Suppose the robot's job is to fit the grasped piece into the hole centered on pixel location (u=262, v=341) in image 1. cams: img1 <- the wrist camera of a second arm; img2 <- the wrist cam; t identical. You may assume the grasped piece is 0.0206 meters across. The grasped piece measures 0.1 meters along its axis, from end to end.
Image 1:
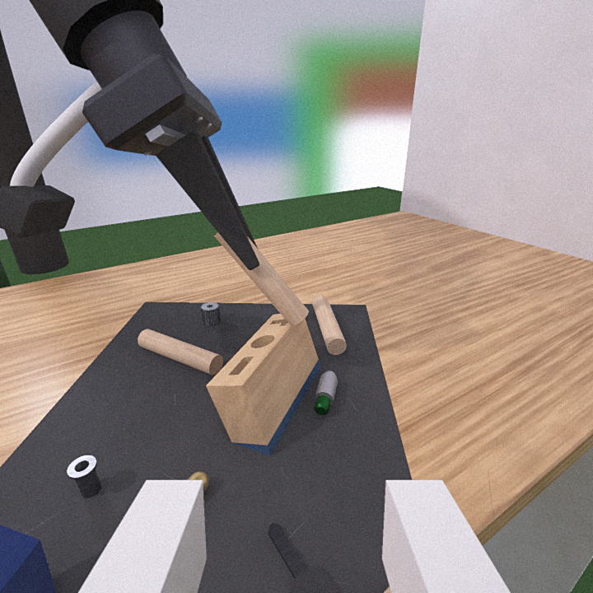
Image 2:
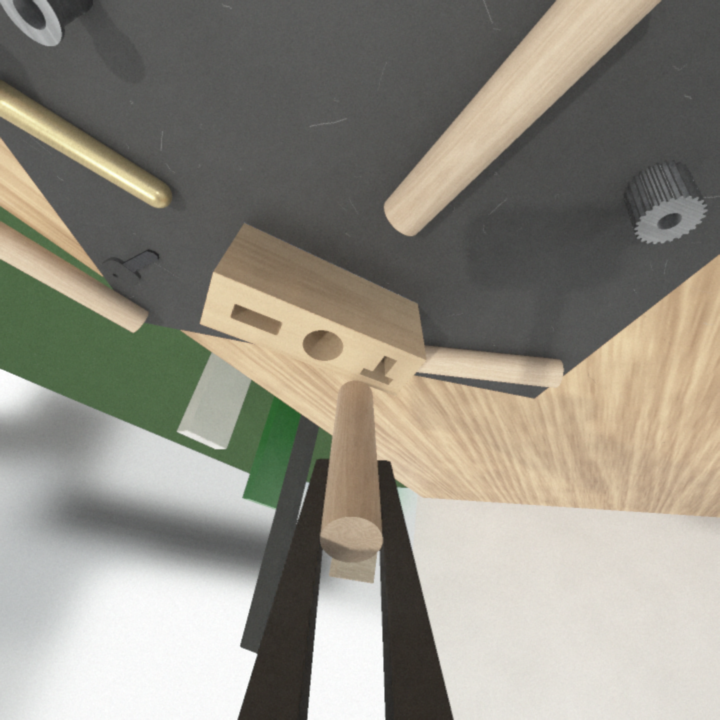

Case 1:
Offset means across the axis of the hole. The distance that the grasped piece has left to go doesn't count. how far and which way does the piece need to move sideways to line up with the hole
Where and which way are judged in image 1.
36.8 mm left
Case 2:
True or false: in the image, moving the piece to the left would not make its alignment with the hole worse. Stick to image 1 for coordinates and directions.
True
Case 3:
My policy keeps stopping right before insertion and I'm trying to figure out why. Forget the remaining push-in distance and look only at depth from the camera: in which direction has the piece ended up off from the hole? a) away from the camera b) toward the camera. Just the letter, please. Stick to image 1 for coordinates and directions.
a
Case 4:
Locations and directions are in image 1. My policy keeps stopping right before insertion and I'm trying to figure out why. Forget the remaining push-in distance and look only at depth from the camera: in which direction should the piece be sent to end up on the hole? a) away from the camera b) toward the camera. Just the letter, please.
b
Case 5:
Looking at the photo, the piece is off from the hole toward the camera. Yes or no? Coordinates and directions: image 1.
No
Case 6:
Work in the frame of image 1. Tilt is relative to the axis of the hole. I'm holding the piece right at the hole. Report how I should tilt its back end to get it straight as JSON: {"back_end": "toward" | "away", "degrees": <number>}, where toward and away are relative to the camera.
{"back_end": "toward", "degrees": 3.7}
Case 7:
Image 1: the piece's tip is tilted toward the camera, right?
yes
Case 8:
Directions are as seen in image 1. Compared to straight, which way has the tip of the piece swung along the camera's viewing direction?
Toward the camera
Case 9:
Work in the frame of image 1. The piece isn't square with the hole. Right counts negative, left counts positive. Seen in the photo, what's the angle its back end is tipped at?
20.3°
